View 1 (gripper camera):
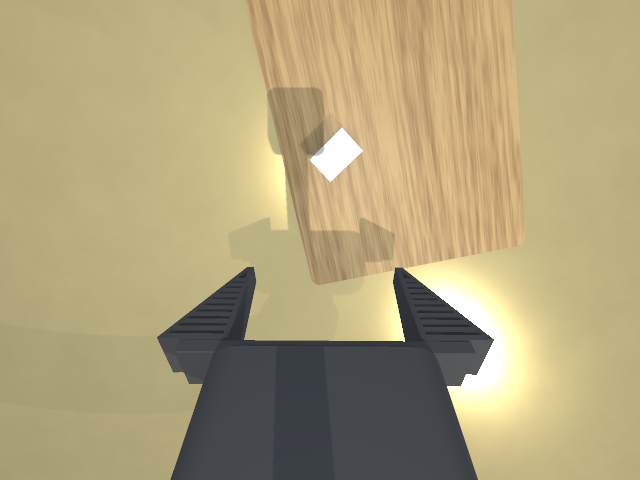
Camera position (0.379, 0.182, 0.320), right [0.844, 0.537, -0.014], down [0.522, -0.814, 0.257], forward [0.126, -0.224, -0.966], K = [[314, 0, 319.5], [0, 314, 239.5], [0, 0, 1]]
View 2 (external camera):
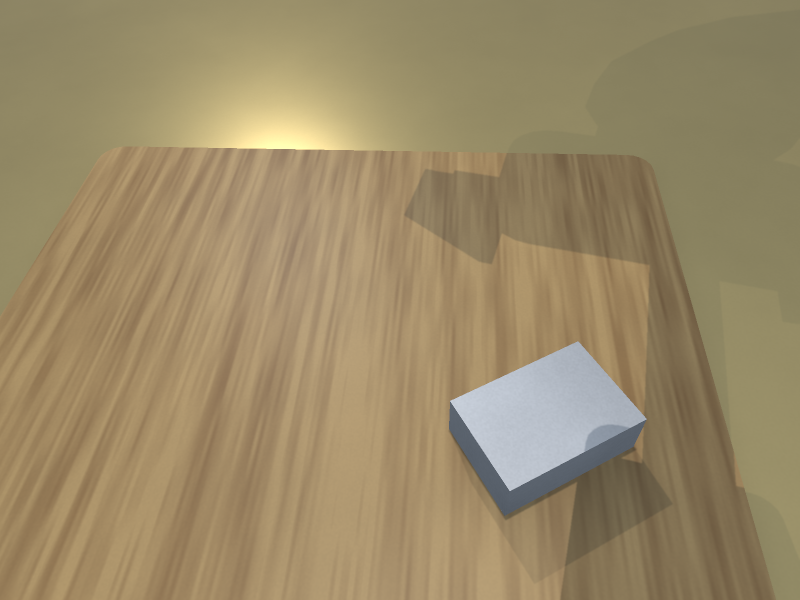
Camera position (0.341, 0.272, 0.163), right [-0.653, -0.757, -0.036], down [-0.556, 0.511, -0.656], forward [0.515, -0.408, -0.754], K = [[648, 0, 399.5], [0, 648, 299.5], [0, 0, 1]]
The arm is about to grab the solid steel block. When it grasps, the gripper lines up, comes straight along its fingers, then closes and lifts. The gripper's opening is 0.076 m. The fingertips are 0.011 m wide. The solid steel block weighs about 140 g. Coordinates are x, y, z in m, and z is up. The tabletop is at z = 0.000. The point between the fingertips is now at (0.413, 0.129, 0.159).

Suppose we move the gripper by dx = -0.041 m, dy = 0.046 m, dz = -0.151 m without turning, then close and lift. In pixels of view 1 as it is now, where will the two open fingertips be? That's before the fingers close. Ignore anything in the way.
(274, 158) and (353, 158)

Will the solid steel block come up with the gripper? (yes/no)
no

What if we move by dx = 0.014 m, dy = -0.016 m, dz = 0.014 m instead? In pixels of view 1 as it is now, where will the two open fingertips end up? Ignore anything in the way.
(257, 321) and (404, 322)

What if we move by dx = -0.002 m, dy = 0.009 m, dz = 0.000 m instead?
(260, 260) and (400, 260)
